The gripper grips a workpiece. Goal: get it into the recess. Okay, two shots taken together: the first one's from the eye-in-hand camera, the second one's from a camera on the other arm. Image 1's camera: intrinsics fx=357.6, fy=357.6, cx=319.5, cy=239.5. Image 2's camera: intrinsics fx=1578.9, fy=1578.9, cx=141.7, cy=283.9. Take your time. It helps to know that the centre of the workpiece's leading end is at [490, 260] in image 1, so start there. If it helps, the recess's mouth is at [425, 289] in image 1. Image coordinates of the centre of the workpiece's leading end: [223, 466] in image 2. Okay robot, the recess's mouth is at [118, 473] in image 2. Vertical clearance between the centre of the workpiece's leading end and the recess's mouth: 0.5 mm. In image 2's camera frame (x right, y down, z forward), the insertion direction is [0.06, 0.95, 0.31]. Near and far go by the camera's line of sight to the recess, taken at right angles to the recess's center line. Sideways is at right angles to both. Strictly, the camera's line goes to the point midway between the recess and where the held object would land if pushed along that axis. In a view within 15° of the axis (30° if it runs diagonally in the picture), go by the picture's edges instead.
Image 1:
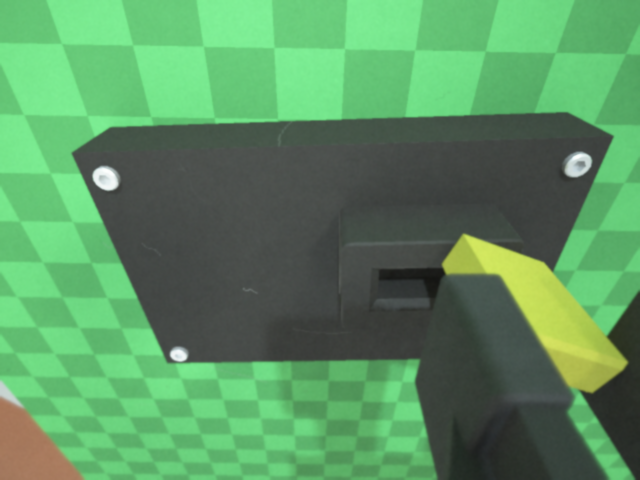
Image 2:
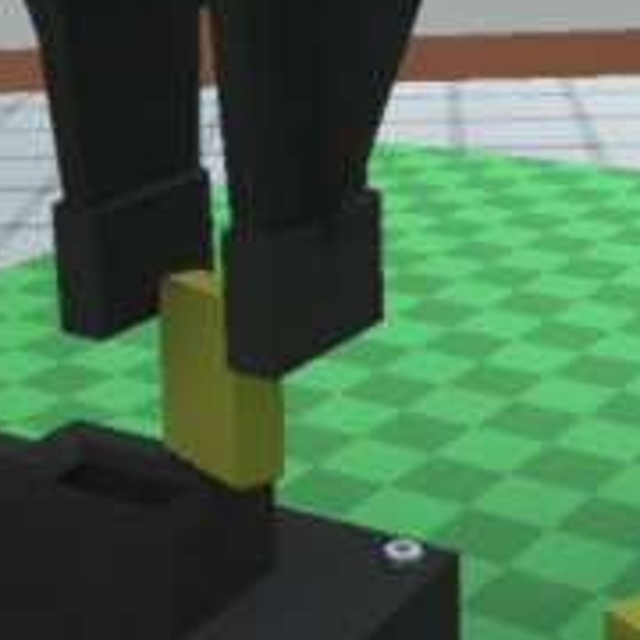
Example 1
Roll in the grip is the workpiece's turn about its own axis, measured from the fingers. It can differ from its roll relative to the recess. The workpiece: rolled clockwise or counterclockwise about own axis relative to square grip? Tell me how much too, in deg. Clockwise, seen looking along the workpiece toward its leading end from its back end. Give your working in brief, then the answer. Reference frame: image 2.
Across its leading end, its midline runs from [205, 471] to [240, 462]
Square in the fingers, that would run from [210, 473] to [235, 460]
So it's rolled about 21° clockwise
Answer: clockwise, 21 degrees
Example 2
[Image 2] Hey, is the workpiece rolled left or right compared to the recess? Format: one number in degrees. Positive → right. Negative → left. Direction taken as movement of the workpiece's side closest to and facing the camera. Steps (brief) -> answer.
Across its leading end, its midline runs from [205, 471] to [240, 462]
Matched to the recess, that would run from [211, 473] to [235, 460]
So it's rolled about 23° left
Answer: -23
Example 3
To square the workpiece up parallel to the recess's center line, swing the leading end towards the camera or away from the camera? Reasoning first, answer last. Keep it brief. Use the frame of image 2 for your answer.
If it were straight, the workpiece would be seen about 65° from end-on
It's seen about 68° from end-on
Its back end leans 68 - 65 = 3° away from the camera, so its leading end points towards the camera
Answer: away
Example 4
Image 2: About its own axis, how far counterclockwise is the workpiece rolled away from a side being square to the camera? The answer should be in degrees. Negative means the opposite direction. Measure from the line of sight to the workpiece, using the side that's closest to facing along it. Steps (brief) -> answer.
Across its leading end, its midline runs from [205, 471] to [240, 462]
Square to the camera, that would run from [202, 467] to [244, 466]
So it's rolled about 32° counterclockwise
Answer: +32
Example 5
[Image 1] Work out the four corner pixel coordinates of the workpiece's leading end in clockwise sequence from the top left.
[463, 236], [534, 262], [516, 282], [447, 259]
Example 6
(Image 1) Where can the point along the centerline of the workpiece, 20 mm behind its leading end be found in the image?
[543, 341]
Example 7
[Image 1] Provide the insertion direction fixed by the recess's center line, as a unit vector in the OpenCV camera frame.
[0.01, -0.58, 0.82]
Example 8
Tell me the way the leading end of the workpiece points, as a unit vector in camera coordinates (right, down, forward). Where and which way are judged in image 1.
[0.02, -0.54, 0.84]
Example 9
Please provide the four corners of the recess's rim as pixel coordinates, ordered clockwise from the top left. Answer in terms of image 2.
[42, 470], [83, 447], [196, 476], [156, 501]
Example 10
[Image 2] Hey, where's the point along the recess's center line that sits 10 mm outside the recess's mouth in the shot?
[113, 402]
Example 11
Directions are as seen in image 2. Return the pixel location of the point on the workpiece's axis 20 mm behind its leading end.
[218, 319]
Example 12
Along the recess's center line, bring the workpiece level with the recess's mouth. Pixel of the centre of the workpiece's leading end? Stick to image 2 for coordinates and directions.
[223, 469]
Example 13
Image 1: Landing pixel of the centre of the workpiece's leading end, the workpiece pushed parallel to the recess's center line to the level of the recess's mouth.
[489, 259]
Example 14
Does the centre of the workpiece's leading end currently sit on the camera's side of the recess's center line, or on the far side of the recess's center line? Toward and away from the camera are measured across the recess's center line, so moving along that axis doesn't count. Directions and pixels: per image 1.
camera's side
